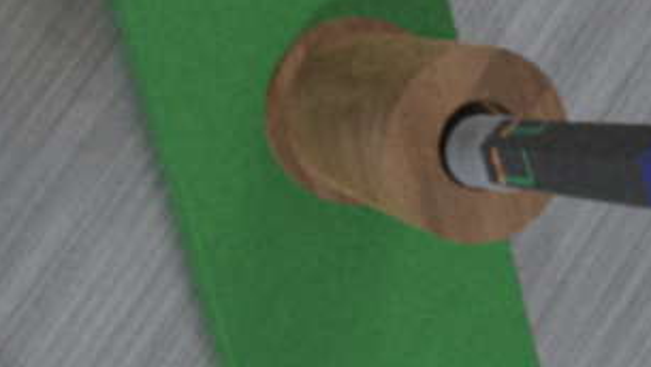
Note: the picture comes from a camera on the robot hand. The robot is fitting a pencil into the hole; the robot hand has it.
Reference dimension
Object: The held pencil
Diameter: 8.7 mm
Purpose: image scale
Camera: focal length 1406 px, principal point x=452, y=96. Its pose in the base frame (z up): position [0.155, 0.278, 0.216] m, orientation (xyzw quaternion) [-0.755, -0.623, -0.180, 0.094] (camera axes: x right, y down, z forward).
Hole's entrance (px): x=480, y=145
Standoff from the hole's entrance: 1.5 mm
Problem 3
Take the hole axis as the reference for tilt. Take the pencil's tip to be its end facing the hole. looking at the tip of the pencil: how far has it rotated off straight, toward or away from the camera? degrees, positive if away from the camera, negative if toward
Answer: +2°
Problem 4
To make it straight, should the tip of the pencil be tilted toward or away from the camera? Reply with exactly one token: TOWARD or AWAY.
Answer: TOWARD
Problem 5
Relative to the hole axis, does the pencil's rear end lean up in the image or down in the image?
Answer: Up
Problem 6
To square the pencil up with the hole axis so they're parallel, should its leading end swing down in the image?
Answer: No
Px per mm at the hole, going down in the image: 8.1
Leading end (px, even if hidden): x=476, y=151
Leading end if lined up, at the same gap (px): x=485, y=146
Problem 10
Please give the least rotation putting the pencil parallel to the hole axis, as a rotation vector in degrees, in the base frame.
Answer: [0, 5, 0]
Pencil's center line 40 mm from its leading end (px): x=640, y=166
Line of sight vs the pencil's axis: 23°
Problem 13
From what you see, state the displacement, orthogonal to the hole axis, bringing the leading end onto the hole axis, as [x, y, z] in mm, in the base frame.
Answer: [-0.2, 1.3, 0.0]
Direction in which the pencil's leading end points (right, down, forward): [-0.38, 0.00, 0.93]
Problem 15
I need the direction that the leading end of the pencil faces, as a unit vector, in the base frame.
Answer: [0.08, 0.00, -1.00]
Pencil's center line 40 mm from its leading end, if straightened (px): x=645, y=200
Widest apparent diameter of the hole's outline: 92 px
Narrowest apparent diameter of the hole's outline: 83 px
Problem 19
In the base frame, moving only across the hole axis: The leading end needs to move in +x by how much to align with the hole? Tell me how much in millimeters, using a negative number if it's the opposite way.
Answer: -0.2
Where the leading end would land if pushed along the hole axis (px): x=471, y=149
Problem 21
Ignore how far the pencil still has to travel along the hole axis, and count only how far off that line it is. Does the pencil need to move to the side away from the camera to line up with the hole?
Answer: Yes
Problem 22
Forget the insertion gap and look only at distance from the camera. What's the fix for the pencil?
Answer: Move it away from the camera.
